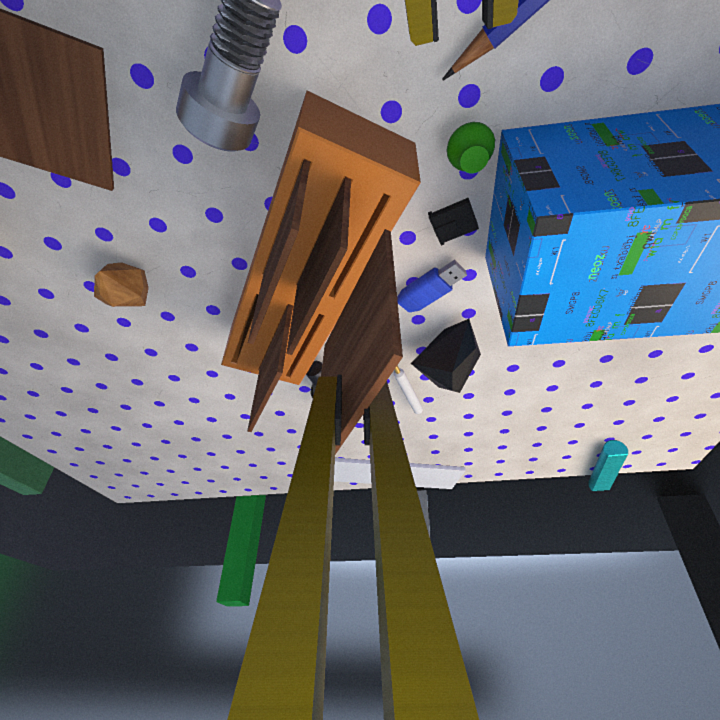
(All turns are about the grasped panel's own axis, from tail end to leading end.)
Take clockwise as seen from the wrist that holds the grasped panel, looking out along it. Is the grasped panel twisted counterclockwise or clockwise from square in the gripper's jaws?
clockwise
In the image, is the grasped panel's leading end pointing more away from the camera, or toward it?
away
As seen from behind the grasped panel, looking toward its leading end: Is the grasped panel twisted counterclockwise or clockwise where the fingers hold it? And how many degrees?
23.9 degrees clockwise
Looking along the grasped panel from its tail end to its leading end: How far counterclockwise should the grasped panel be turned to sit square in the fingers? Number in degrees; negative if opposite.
23.9
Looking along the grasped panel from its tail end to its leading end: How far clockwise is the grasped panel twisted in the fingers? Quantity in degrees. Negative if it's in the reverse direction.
23.9
